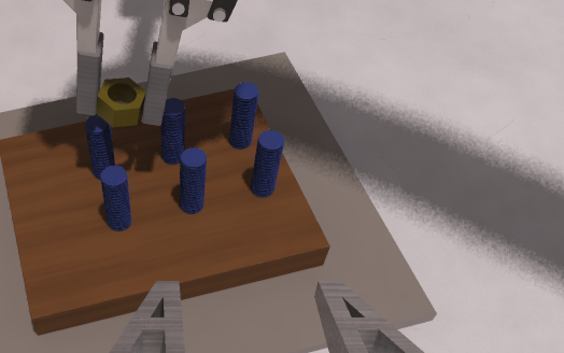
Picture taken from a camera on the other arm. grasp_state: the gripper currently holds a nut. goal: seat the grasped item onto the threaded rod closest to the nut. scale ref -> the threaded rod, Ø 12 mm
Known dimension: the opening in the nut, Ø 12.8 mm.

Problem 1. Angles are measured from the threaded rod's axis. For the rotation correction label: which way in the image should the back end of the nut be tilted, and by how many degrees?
Left, 9°

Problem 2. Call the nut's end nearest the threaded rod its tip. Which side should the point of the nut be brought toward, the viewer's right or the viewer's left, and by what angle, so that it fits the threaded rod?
The viewer's right, 9°

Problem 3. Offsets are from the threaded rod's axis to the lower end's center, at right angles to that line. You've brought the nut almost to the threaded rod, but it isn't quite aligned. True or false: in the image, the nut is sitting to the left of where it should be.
False

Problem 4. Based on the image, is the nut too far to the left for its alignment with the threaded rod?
No

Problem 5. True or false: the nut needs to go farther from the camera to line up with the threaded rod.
True

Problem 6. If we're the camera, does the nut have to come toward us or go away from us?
away from us

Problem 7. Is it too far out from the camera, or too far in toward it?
Too far in toward the camera, 2.7 mm.
